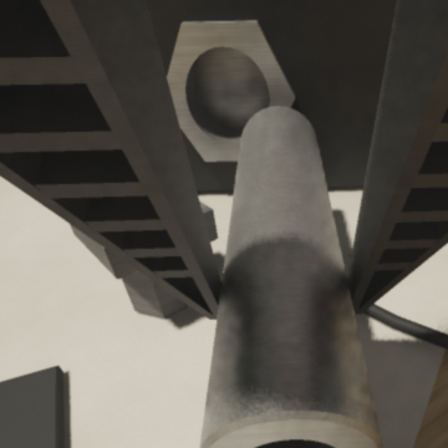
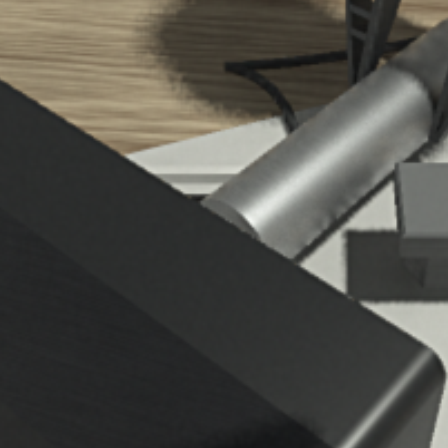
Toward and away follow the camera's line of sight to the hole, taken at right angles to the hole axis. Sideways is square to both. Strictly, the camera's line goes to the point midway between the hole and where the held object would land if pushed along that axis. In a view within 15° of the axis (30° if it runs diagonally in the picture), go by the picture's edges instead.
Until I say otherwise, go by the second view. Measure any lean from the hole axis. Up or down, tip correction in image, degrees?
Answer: Down 2°

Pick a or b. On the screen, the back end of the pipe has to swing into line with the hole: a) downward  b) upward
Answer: b

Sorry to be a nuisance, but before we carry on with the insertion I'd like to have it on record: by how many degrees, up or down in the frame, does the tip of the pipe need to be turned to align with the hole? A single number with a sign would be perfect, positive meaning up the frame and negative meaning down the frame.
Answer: -2°

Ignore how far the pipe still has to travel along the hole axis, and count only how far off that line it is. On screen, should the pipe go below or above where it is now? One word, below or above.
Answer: below

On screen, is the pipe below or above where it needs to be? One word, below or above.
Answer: above

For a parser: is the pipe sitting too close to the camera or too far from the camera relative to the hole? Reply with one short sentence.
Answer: It is too far from the camera.

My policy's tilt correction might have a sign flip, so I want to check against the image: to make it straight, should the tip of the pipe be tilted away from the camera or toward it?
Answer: The tip should be tilted away from the camera.

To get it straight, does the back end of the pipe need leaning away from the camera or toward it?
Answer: Toward the camera
